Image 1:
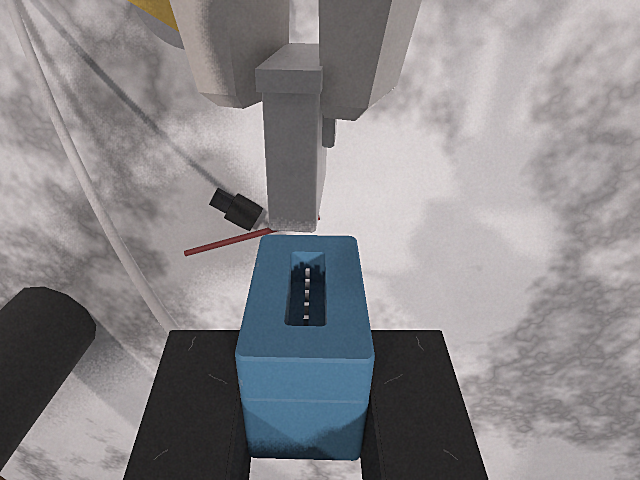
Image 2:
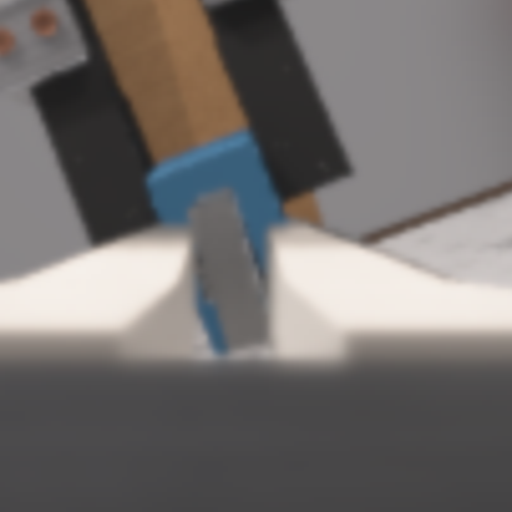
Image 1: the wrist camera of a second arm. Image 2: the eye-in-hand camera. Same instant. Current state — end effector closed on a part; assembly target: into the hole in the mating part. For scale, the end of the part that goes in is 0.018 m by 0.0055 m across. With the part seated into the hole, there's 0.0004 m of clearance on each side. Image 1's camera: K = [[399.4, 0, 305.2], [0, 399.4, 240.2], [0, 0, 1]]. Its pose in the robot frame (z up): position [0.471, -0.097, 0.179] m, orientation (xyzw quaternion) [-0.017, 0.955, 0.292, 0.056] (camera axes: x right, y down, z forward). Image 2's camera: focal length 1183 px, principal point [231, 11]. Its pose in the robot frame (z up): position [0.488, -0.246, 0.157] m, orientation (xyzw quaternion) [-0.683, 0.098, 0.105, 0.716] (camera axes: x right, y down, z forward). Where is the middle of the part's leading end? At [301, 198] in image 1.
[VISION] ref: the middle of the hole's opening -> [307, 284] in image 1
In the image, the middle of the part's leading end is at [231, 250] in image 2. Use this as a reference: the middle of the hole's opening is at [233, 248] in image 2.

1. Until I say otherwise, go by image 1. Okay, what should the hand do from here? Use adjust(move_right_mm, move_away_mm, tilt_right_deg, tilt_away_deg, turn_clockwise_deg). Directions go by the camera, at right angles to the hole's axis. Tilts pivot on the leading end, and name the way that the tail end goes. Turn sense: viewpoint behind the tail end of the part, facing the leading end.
adjust(0.9, 2.5, 0, 0, -5)
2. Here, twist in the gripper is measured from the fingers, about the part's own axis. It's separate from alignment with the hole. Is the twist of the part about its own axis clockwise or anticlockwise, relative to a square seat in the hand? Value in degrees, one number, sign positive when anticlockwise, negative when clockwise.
17
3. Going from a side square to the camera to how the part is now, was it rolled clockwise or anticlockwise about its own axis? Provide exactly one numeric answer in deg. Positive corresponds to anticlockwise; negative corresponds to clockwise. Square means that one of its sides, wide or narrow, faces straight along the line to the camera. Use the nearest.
-7
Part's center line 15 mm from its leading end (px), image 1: [300, 79]
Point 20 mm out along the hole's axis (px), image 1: [307, 168]
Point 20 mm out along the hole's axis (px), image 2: [232, 273]
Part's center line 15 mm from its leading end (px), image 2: [230, 271]
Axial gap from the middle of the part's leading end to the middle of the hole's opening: 16.7 mm
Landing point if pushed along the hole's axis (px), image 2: [232, 232]
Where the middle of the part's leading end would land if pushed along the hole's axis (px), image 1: [301, 294]
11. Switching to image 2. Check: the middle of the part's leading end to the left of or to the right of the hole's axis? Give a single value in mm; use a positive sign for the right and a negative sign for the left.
-0.2
